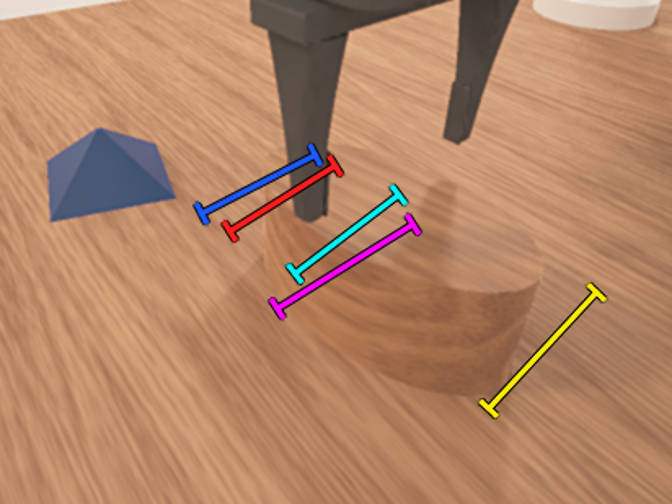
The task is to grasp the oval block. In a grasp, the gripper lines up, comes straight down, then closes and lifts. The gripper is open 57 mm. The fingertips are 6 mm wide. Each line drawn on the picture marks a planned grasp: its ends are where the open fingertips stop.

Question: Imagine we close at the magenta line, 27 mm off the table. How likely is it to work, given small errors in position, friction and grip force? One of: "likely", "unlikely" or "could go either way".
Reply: unlikely
